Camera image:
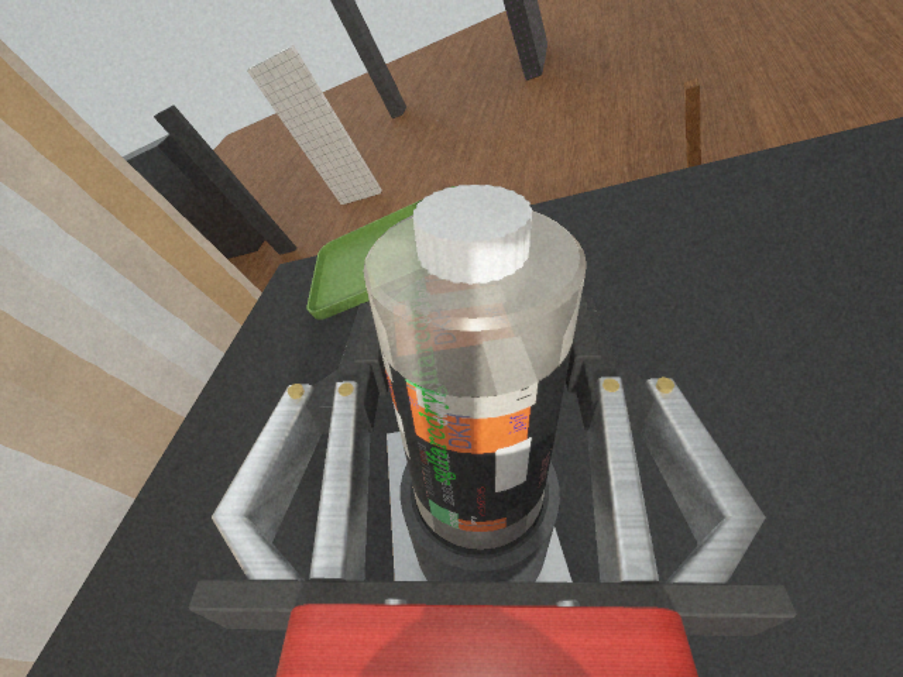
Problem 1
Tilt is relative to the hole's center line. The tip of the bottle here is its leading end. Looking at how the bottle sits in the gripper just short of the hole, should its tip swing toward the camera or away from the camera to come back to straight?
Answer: Its tip should swing 2° away from the camera.
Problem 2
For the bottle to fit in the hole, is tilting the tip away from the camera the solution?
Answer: Yes
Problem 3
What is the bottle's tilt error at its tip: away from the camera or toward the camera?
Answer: The tip is off by 2° toward the camera.
